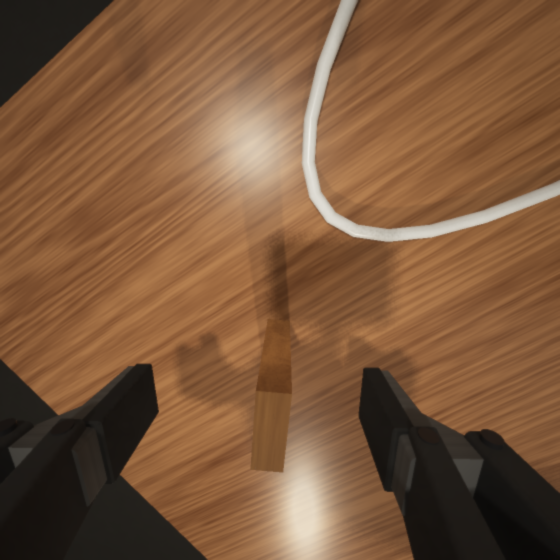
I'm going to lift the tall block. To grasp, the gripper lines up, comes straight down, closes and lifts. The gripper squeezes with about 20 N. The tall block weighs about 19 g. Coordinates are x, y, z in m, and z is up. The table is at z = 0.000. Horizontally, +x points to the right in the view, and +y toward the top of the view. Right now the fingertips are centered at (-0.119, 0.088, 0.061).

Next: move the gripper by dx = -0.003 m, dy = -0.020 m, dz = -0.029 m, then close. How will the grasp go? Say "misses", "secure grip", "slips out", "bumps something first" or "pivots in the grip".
secure grip
